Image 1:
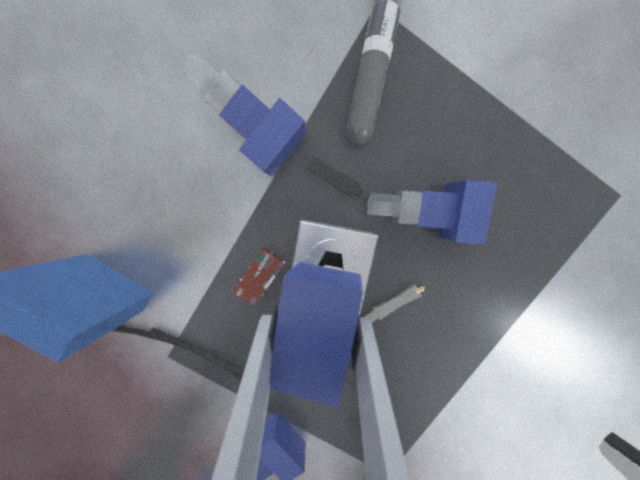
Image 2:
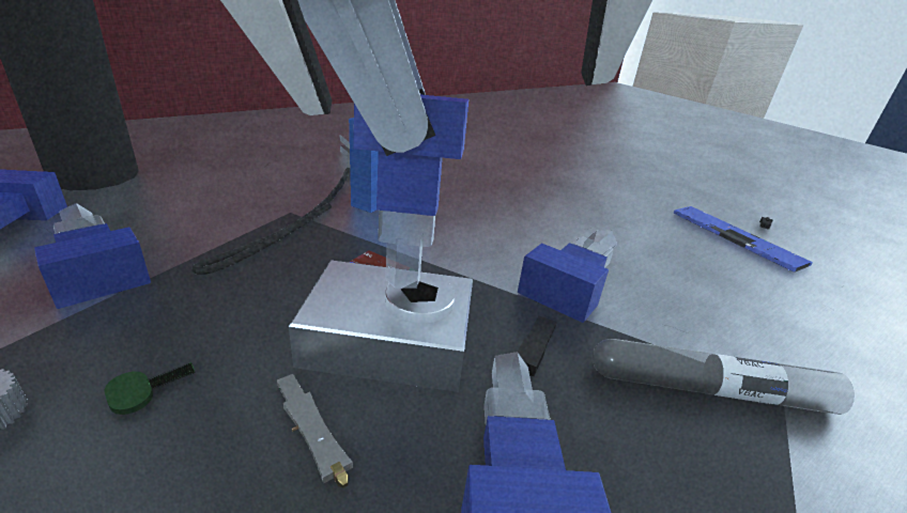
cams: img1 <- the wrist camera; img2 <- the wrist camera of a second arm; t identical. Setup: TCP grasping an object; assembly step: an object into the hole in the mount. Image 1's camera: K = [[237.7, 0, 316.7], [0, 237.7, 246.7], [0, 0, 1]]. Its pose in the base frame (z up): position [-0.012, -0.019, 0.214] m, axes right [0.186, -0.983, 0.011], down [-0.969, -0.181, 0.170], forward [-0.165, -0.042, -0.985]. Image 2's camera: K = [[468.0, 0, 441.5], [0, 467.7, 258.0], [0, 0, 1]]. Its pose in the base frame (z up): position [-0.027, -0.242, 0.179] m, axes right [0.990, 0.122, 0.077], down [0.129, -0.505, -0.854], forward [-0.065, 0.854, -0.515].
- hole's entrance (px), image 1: [331, 262]
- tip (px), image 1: [332, 276]
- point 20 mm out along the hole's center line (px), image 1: [333, 269]
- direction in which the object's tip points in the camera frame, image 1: [0.15, -0.15, 0.98]
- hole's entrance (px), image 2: [420, 291]
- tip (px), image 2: [403, 281]
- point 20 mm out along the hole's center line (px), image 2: [422, 259]
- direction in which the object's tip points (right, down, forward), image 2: [-0.08, 0.93, 0.37]
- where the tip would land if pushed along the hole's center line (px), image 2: [403, 292]
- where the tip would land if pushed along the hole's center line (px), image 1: [332, 274]
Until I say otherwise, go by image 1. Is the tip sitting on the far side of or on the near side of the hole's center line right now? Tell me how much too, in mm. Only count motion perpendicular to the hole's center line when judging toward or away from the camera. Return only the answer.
9 mm to the far side
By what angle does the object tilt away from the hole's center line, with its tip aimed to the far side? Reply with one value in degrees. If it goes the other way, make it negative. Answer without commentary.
4
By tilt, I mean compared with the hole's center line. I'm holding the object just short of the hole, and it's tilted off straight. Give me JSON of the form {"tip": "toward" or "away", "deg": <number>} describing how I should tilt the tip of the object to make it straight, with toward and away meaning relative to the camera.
{"tip": "toward", "deg": 4}
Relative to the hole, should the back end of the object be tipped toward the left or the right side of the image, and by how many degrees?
Toward the right side, 9 degrees
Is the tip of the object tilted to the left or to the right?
The tip is tilted to the right.
